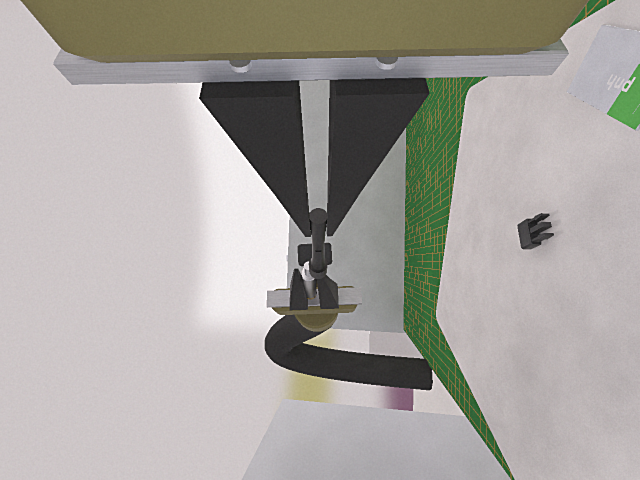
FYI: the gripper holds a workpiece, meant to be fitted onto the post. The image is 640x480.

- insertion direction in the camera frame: [-0.02, 0.39, 0.92]
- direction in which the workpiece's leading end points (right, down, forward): [-0.02, 0.46, 0.89]
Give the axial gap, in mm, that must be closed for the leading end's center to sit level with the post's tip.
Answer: Hard to tell from this far: roughly 0 to 6 mm. A closer look would help.
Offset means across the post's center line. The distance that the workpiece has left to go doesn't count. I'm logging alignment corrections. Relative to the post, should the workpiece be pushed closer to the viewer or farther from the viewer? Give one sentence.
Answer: It should be pushed farther from the viewer.
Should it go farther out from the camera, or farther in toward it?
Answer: Farther out from the camera, 5.2 mm.
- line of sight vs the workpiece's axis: 22°
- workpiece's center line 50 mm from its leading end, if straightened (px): (318, 248)
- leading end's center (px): (318, 270)
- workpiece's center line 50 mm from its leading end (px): (318, 243)
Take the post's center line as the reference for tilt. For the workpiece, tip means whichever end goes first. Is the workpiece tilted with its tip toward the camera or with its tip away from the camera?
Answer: It's tilted 4° with its tip toward the camera.
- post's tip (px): (308, 265)
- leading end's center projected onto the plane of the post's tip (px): (318, 271)
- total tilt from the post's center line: 4°
